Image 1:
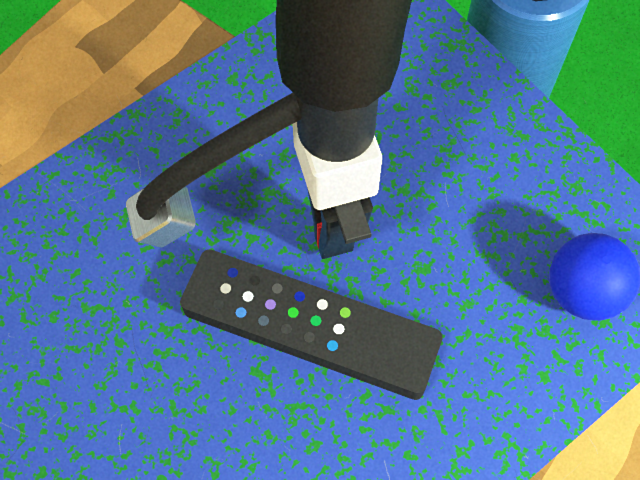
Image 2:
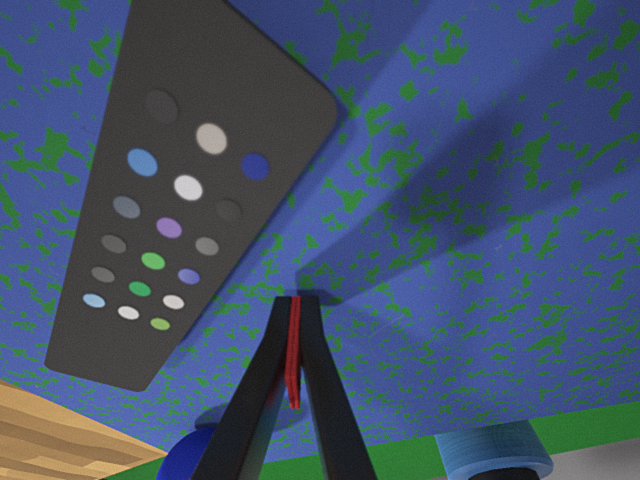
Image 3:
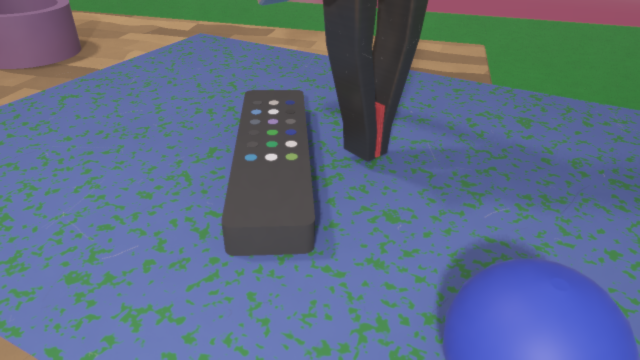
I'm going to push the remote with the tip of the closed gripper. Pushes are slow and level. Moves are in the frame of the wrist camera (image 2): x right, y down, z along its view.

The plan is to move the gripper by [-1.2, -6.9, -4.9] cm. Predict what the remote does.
It slides, and turns counterclockwise by about 20° (seen from above).

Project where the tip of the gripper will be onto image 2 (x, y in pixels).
[237, 106]

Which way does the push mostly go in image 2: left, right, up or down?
up

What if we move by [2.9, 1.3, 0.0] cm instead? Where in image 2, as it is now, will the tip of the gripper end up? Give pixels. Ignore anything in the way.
[361, 341]

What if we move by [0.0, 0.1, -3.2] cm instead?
[290, 341]
